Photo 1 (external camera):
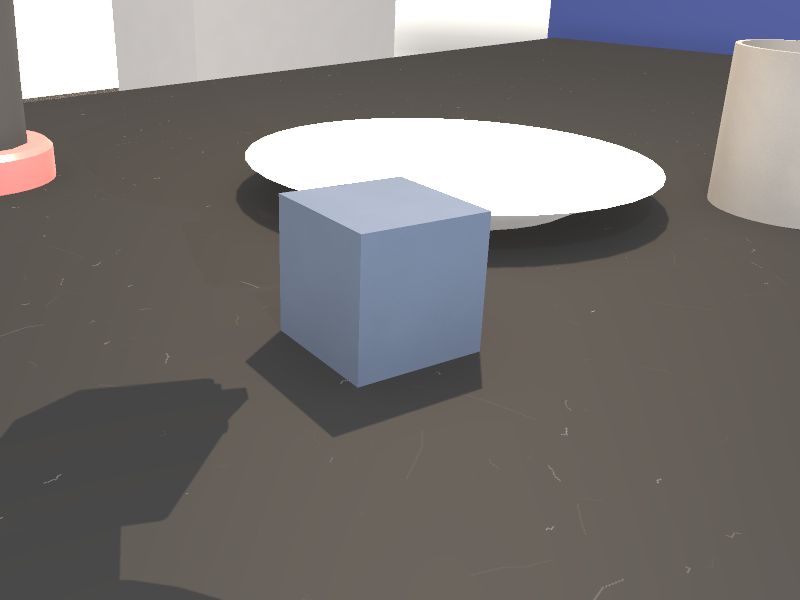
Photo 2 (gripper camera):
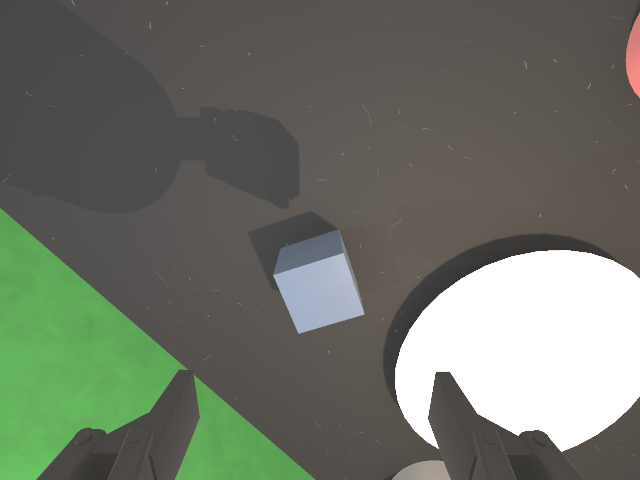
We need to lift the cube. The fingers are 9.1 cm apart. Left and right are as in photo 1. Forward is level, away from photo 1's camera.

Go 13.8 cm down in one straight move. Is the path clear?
Yes
